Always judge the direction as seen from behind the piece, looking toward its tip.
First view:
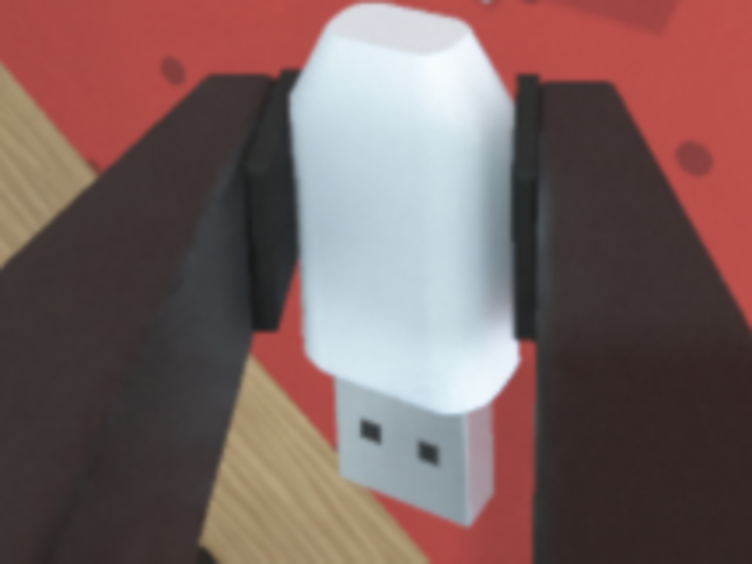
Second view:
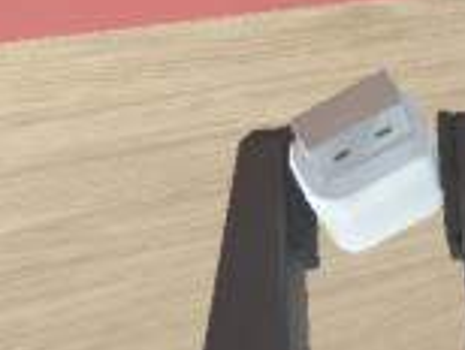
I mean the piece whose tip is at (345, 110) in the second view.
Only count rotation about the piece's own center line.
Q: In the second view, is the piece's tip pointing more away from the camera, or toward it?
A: Toward
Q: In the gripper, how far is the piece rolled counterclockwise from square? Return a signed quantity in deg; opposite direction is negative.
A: -25
